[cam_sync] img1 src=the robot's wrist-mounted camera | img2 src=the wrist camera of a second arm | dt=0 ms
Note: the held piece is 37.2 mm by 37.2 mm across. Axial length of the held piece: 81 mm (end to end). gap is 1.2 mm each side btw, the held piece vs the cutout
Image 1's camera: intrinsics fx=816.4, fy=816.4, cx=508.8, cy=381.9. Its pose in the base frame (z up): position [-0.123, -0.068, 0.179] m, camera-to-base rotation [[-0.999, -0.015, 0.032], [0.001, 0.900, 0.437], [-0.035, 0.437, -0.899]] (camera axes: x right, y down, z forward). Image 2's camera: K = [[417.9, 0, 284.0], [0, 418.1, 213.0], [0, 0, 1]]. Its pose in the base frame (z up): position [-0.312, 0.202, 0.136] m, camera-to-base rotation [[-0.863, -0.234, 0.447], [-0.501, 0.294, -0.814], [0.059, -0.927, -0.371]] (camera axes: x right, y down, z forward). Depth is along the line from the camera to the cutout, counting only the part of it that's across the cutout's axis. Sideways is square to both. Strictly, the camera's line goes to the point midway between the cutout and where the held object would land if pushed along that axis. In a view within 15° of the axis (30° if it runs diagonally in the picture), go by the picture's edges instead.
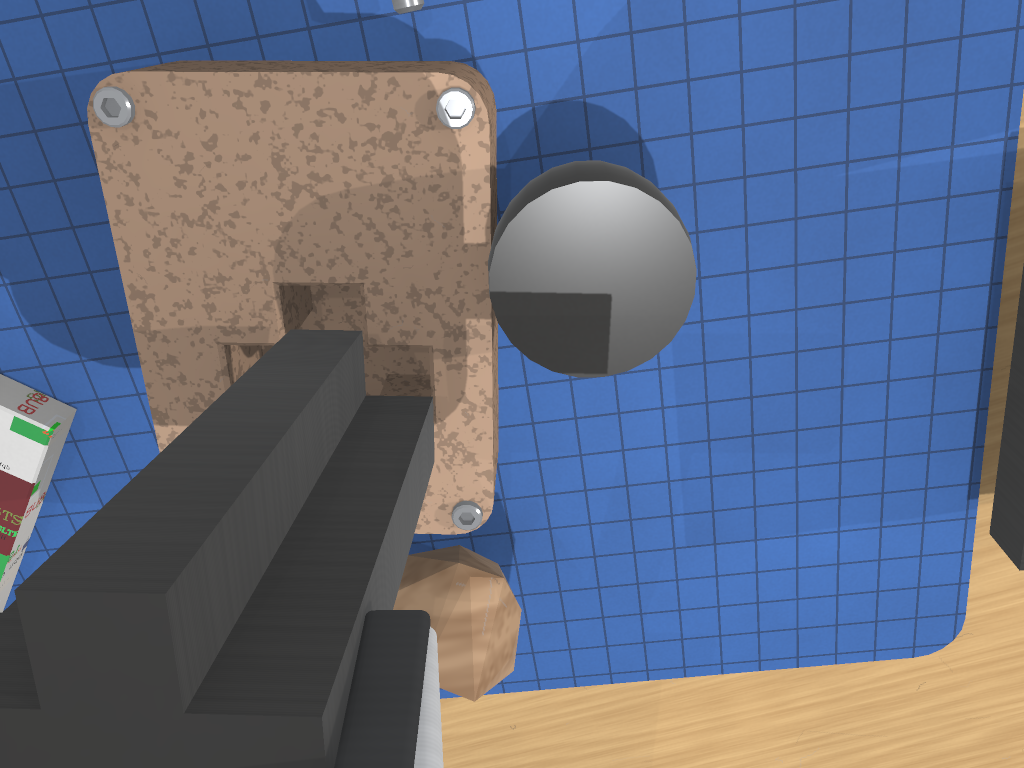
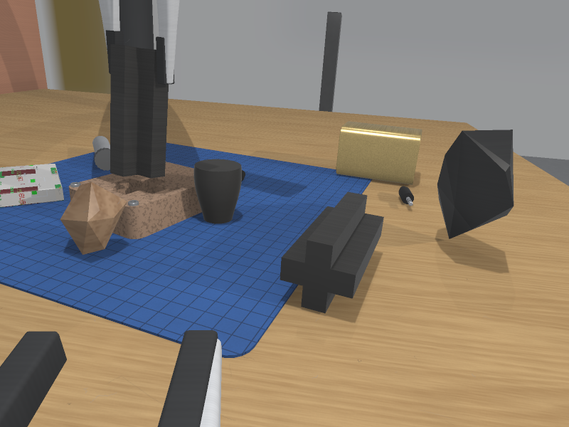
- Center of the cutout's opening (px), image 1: (328, 384)
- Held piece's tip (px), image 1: (333, 427)
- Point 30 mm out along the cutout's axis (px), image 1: (285, 465)
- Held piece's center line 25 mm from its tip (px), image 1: (295, 488)
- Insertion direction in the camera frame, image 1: [0.04, -0.44, 0.90]
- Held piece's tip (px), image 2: (138, 172)
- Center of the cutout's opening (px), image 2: (140, 184)
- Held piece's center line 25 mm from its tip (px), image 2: (139, 136)
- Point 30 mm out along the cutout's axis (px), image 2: (137, 143)
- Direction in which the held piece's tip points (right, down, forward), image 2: [-0.12, 0.95, 0.28]
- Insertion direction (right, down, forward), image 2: [-0.06, 0.93, 0.37]
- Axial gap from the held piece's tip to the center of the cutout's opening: 1.1 cm
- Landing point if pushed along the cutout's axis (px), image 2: (139, 186)
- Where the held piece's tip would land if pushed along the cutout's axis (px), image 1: (346, 400)
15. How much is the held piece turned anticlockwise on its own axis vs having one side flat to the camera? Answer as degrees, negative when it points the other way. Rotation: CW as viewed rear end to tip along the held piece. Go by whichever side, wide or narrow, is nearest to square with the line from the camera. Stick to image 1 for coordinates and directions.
32.3
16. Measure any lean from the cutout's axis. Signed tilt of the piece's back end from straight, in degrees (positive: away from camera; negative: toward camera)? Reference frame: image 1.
-6.0°
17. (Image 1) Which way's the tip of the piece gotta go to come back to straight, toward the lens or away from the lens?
Toward
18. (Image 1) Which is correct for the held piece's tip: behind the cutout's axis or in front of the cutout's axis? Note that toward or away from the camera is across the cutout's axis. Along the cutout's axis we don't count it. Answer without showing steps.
Behind
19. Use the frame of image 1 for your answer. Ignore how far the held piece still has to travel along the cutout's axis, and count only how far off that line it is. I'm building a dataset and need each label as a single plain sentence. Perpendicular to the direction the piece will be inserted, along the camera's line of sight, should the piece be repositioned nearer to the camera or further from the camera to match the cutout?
It should be repositioned nearer to the camera.
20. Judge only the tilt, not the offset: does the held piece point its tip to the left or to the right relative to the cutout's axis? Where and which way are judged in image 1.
Right
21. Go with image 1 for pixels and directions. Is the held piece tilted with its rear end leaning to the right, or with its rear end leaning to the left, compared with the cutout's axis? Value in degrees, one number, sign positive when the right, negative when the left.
-3.0
